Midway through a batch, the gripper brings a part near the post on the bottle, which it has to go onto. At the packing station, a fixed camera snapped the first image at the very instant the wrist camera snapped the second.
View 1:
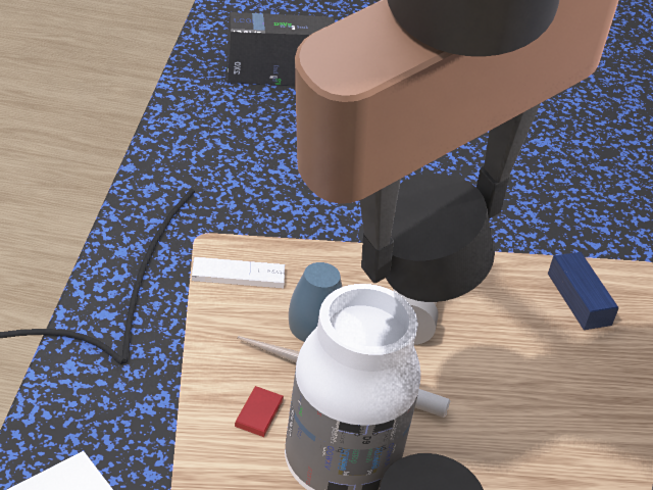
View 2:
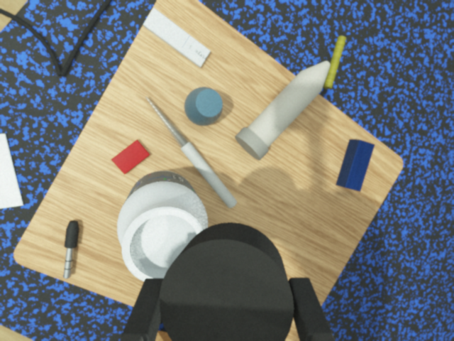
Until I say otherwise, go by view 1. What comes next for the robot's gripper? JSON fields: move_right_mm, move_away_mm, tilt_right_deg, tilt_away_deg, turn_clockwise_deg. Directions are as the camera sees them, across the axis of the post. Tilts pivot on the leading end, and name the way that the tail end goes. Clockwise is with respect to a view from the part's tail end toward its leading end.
{"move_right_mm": -26.9, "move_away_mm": -18.5, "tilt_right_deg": 18, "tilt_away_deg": 10, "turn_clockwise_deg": 0}
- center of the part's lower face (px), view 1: [438, 258]
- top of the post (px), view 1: [369, 316]
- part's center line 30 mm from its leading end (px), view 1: [427, 216]
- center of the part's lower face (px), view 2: [231, 274]
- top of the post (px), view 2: [165, 247]
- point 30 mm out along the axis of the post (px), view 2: [166, 272]
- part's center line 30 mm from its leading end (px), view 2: [224, 305]
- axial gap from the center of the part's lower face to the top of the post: 30.6 mm
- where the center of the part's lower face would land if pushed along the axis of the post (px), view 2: [218, 250]
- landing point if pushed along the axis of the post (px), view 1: [427, 303]
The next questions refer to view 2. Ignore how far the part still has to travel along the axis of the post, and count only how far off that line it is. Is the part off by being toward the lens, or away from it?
Away from the lens, 12.9 mm.
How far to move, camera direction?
12.9 mm toward the camera.
